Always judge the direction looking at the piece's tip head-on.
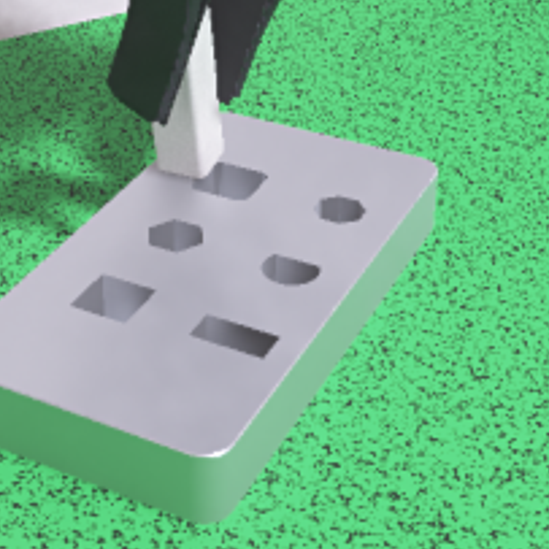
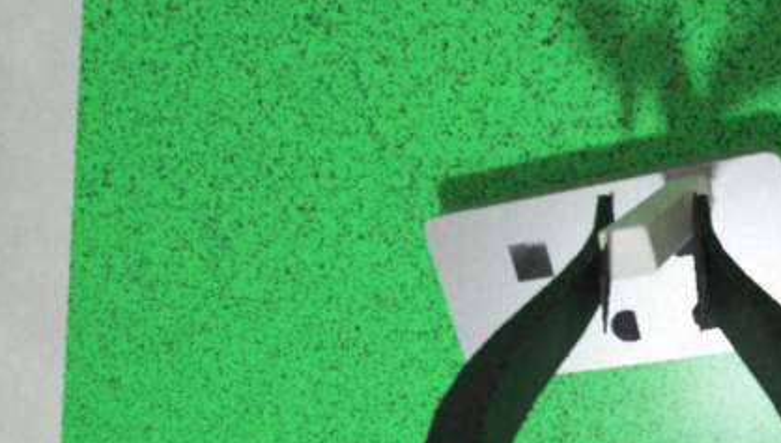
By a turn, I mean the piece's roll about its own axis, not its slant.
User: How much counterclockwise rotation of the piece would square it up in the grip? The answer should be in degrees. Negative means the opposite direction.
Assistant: 16
